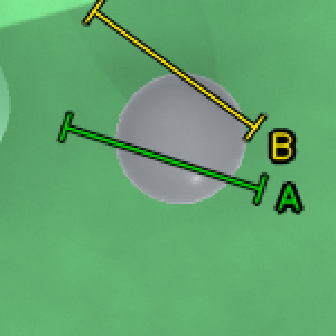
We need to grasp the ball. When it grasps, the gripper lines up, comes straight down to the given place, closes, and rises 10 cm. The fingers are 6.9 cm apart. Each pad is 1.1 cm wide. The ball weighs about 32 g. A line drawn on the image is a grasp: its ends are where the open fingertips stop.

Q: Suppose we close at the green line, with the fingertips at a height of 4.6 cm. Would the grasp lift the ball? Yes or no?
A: No
